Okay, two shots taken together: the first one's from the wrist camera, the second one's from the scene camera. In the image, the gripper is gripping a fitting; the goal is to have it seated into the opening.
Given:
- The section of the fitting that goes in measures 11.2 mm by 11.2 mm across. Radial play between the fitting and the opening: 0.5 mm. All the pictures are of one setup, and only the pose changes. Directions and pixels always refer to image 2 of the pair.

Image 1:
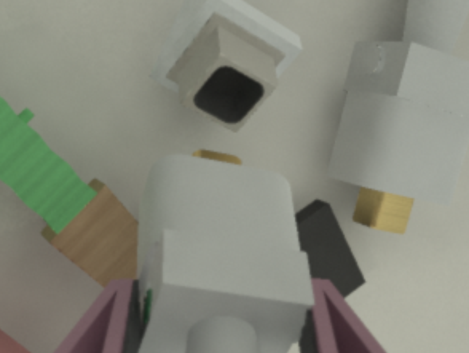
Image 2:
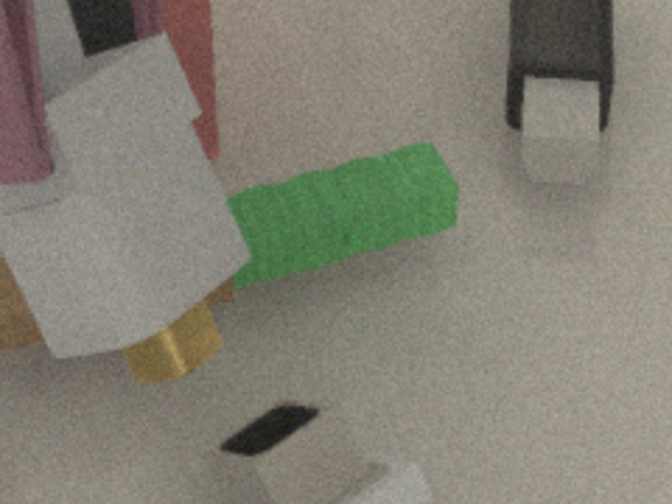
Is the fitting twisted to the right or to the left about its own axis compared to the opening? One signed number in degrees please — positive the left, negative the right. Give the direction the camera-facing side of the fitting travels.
-19
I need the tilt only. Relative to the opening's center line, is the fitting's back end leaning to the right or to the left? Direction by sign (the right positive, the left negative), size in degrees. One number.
1
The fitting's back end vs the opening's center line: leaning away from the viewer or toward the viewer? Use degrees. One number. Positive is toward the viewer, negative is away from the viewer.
0

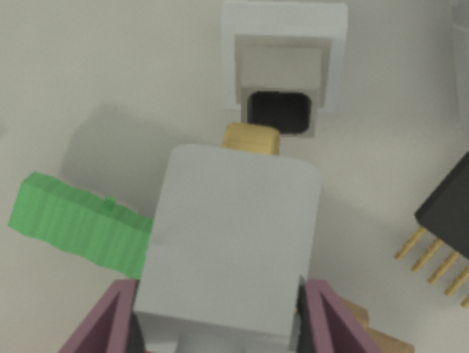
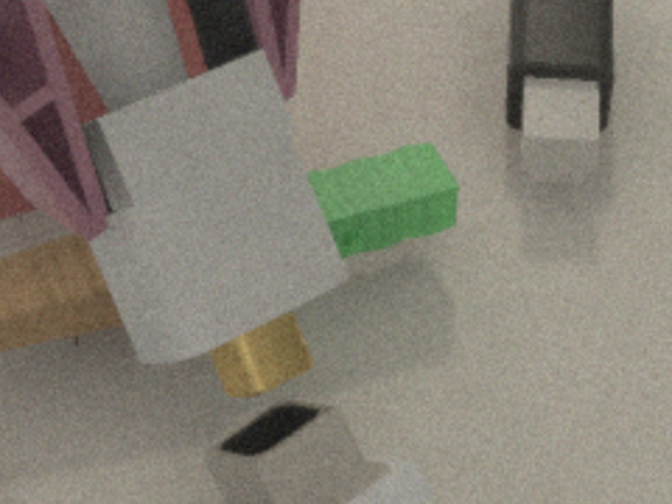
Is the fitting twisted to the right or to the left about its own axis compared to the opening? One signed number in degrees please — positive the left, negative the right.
2
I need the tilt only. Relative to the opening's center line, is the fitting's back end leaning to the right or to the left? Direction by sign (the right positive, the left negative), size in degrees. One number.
3
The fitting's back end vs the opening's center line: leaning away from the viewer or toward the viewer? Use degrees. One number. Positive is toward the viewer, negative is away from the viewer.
-8

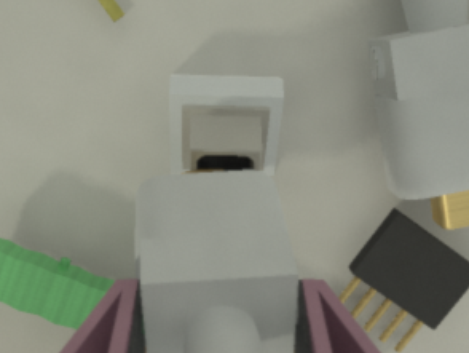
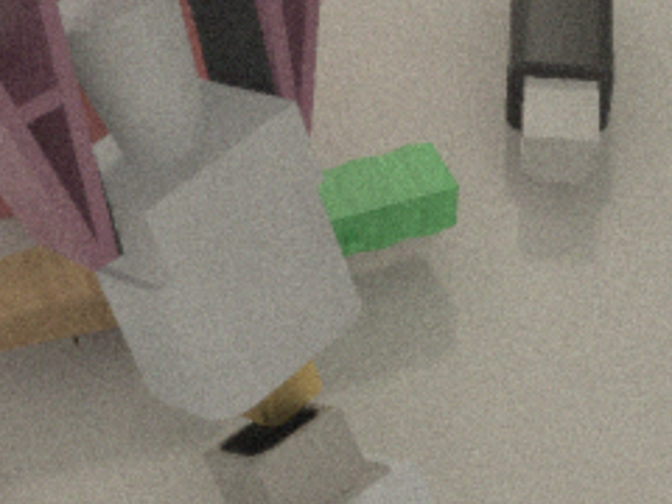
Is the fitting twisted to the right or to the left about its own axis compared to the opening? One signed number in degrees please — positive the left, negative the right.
-2
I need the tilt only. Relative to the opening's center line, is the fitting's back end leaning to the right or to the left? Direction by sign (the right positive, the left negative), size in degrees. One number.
2
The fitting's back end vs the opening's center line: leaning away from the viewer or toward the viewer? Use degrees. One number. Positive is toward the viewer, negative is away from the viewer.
15

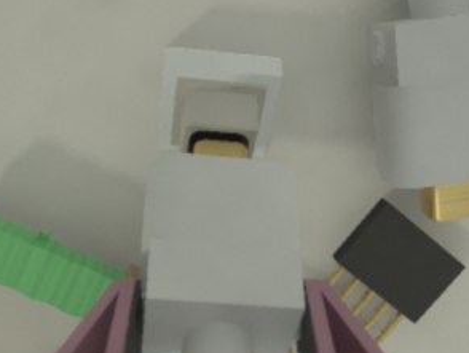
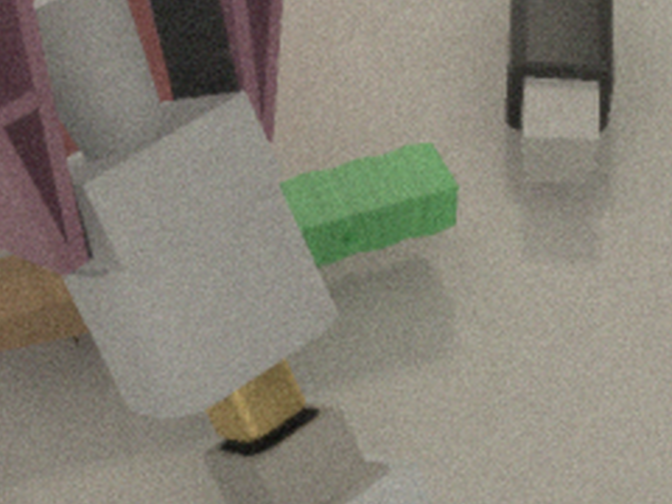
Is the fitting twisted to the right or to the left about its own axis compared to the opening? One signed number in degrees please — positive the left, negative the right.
0
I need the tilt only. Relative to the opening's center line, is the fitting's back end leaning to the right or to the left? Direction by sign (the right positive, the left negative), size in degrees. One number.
0
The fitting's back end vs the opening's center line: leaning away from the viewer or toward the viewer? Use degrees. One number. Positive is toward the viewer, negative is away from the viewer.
0

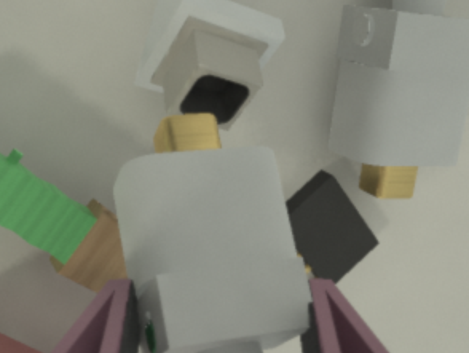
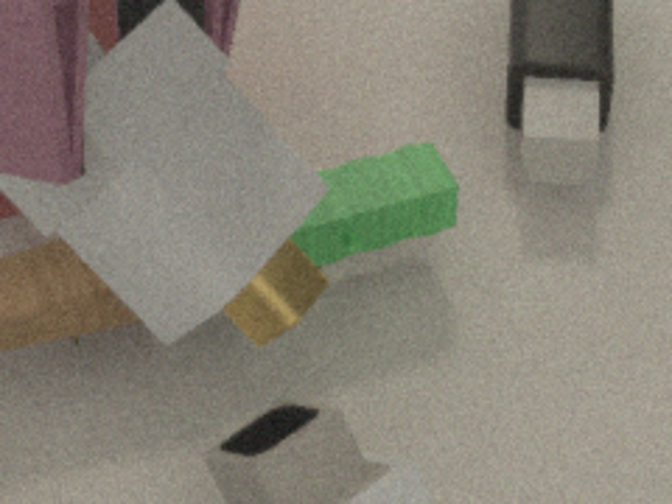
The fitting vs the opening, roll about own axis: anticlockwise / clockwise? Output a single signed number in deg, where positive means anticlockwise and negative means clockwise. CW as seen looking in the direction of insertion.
16
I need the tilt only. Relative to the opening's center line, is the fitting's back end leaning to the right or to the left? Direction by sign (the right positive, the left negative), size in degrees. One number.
-18
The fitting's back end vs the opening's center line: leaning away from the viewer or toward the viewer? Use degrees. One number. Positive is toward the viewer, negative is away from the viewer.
-7

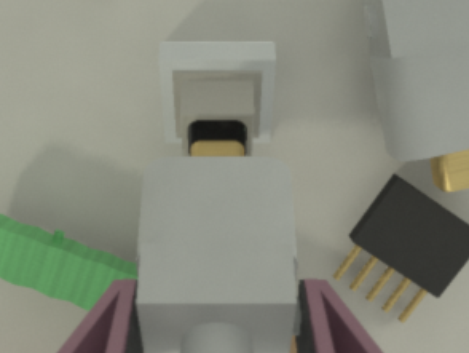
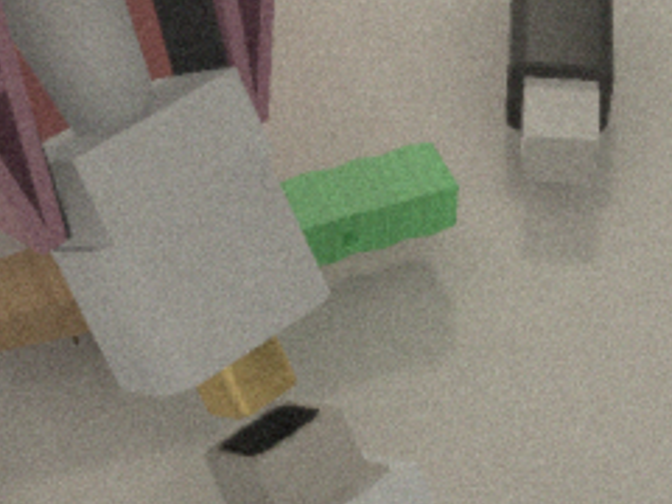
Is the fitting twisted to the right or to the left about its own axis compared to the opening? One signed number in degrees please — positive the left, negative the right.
0
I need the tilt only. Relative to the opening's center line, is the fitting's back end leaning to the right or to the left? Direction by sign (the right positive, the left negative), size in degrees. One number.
0
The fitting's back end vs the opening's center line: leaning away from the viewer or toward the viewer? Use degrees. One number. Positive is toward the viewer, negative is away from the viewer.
0
